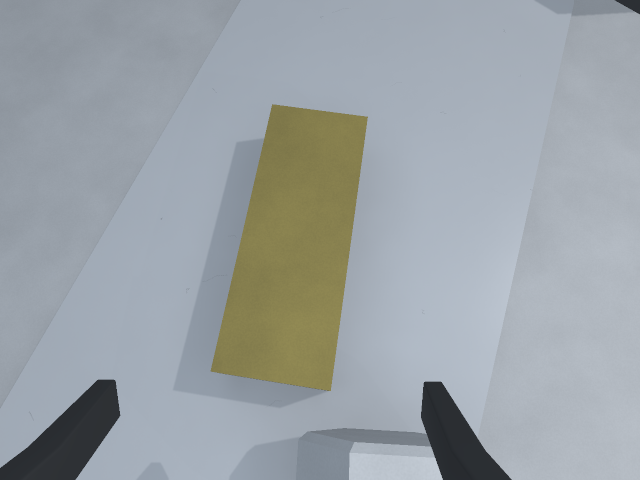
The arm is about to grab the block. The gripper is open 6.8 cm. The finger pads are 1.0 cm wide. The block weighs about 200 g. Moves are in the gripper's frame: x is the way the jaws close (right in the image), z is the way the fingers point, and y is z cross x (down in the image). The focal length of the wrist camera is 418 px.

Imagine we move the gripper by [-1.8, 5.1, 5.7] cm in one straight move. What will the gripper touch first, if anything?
The dumbbell
